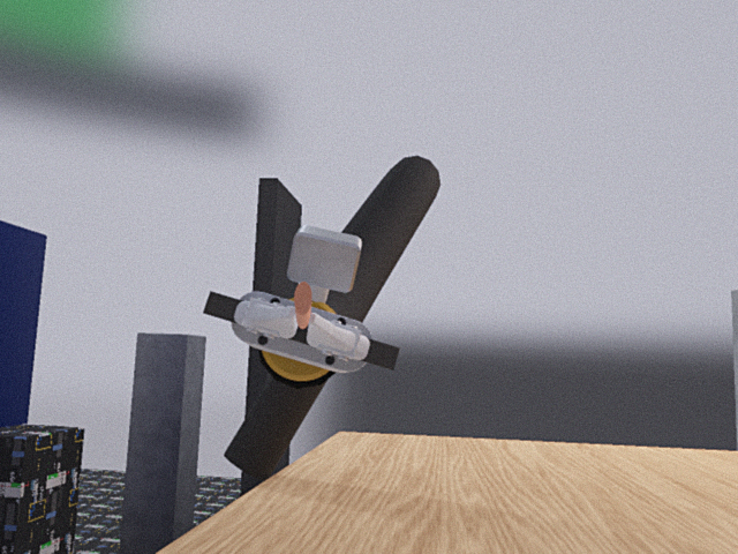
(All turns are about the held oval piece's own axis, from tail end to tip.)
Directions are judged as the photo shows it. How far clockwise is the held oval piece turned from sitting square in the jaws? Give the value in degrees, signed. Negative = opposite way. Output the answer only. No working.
-14
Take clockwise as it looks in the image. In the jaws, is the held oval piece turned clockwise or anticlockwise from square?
anticlockwise
